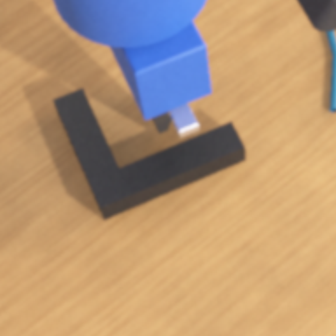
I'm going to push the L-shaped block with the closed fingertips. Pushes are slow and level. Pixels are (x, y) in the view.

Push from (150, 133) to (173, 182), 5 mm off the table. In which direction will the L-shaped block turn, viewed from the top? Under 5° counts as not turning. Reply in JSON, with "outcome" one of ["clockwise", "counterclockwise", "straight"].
{"outcome": "clockwise"}
